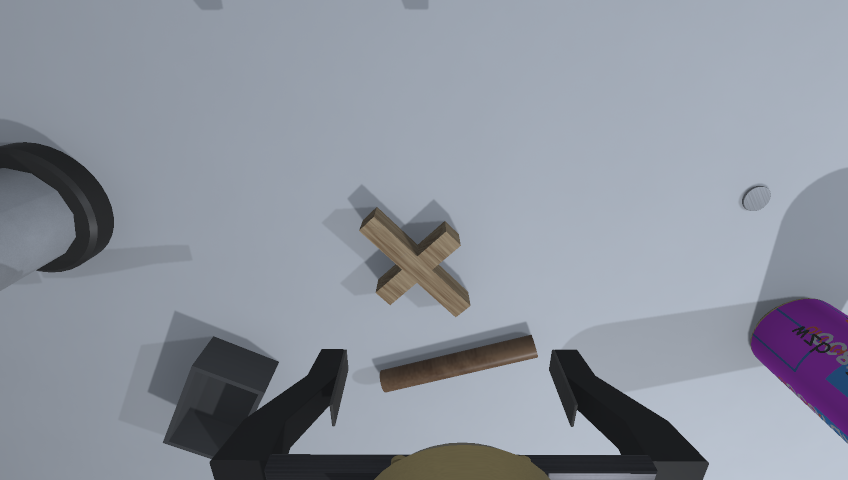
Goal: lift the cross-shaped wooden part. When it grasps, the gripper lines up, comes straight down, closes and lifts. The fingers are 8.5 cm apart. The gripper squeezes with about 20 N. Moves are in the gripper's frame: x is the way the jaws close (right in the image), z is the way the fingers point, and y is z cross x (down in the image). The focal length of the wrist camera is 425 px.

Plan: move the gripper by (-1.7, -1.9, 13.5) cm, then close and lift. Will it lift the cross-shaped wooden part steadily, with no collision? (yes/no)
no

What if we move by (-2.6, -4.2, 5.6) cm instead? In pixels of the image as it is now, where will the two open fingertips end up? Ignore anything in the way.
(307, 216) and (478, 217)

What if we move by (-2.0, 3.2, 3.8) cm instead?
(326, 358) and (486, 358)

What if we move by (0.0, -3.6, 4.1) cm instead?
(356, 240) and (536, 240)

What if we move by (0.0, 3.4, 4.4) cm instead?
(365, 354) and (521, 355)

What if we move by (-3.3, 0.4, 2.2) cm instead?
(287, 333) and (467, 333)

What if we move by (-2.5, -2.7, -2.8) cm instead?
(251, 350) and (506, 350)

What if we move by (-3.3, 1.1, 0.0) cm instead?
(272, 378) and (469, 379)

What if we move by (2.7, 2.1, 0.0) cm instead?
(413, 396) and (606, 397)
